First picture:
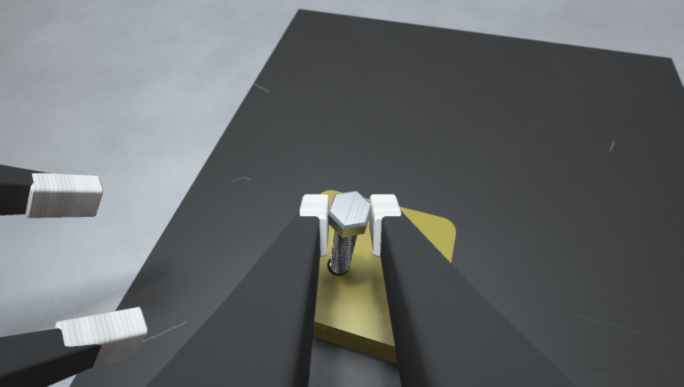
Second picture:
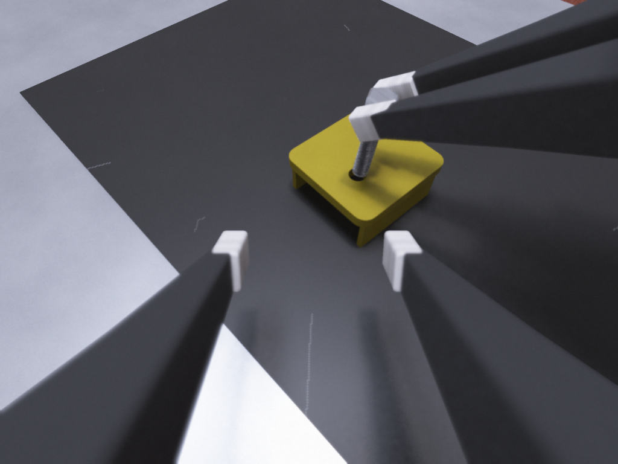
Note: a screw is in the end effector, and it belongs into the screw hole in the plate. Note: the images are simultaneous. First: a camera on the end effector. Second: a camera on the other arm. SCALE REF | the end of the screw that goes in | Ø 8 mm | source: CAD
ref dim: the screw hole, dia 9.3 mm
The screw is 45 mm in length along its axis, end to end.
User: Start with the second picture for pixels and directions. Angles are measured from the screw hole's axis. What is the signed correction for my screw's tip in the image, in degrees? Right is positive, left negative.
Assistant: 5.8°

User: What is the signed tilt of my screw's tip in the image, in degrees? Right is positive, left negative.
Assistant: -5.8°

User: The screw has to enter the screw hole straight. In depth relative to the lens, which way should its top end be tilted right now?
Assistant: Toward the lens

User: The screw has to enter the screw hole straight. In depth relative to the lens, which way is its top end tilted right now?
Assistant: Away from the lens

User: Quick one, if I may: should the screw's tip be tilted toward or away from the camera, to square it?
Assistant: Away

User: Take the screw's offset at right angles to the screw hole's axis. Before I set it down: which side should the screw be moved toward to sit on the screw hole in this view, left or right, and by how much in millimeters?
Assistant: Left, 1.0 millimeters

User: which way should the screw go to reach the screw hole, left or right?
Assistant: left

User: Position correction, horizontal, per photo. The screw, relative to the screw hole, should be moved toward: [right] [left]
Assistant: Left
